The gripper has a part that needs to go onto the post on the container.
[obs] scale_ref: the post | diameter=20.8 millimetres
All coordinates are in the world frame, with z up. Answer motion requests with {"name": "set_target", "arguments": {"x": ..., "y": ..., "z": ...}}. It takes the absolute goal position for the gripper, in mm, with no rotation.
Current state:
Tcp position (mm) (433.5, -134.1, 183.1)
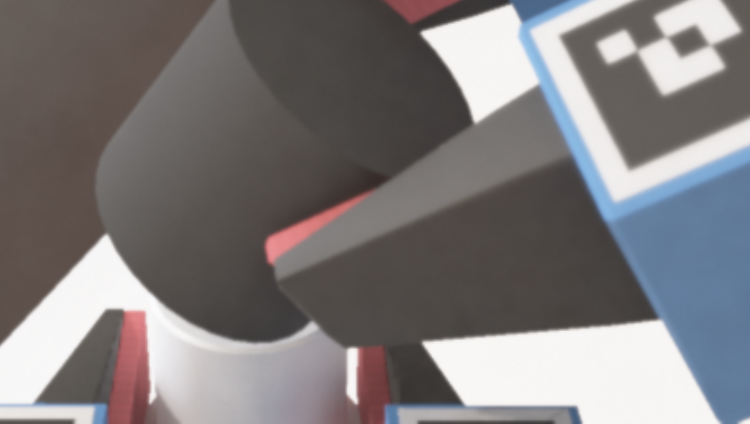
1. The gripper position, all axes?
(433.5, -134.1, 183.1)

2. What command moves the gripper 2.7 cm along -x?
{"name": "set_target", "arguments": {"x": 406.5, "y": -134.1, "z": 183.1}}
